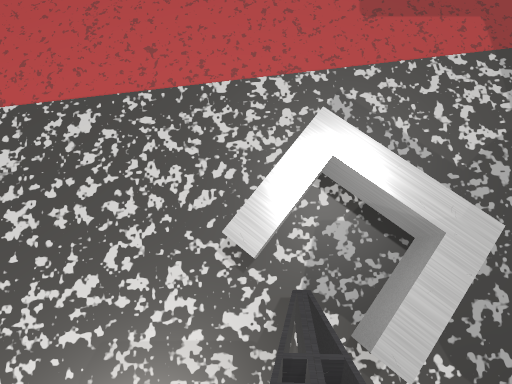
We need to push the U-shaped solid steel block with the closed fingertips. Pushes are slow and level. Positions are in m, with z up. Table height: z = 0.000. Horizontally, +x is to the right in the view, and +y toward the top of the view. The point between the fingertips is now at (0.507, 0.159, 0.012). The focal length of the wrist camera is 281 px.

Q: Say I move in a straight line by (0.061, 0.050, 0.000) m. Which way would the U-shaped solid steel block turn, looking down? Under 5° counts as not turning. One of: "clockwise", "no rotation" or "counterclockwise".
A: counterclockwise

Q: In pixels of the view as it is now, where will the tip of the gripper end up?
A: (435, 184)

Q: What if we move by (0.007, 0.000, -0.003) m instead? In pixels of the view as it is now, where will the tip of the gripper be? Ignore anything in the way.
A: (317, 303)
